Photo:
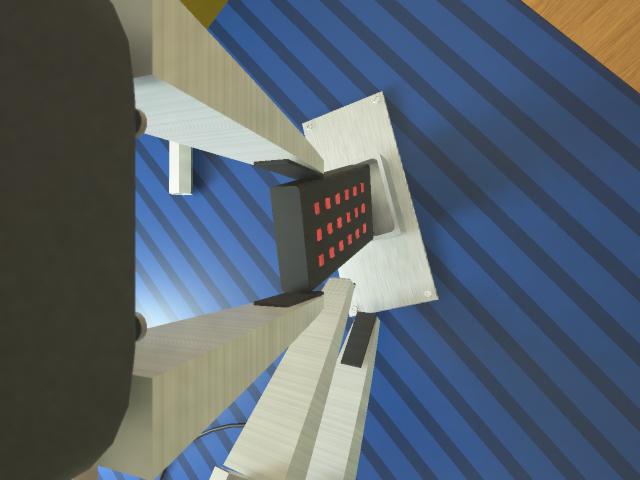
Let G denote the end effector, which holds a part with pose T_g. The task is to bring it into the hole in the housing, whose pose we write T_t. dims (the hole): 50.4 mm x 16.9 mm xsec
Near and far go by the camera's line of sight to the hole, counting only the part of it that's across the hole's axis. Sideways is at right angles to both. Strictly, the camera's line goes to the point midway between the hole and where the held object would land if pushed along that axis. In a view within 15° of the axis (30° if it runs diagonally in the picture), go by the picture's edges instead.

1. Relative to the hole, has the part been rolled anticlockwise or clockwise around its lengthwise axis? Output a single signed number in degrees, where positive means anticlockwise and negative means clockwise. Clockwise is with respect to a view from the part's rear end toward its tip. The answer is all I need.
-16.1

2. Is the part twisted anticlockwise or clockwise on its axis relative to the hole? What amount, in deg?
clockwise, 16.1 degrees

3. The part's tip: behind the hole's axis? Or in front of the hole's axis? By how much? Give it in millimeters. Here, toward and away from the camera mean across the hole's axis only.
behind, 2.1 mm

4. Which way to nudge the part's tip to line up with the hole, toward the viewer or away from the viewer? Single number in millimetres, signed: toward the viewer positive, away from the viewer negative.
2.1

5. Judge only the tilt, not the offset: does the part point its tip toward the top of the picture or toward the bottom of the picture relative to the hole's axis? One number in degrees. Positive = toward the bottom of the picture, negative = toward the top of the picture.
-16.0
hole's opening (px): (373,197)
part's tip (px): (360,203)
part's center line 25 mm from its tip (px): (346,211)
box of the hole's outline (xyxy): [352, 156, 395, 237]
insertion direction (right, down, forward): [0.37, 0.00, 0.93]

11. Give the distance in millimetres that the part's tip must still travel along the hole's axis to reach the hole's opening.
Can't tell exactly from nearly end-on: roughly 13 to 41 mm. A look from the side would help.
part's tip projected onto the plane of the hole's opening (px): (367,205)
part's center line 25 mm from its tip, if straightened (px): (348,199)
